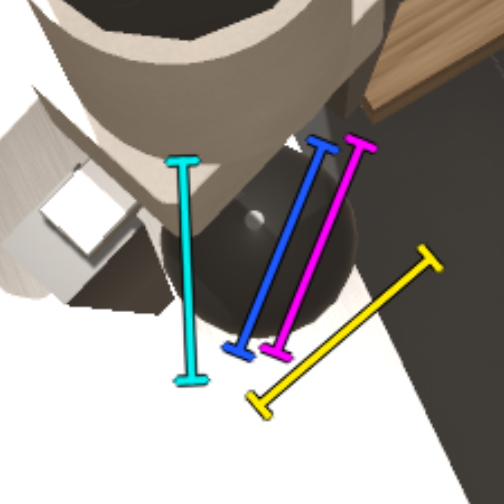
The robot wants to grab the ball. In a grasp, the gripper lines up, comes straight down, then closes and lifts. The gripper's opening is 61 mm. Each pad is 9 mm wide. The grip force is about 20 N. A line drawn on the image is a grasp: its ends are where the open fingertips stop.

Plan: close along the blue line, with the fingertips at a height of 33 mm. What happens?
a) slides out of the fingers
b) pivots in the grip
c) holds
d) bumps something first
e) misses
c
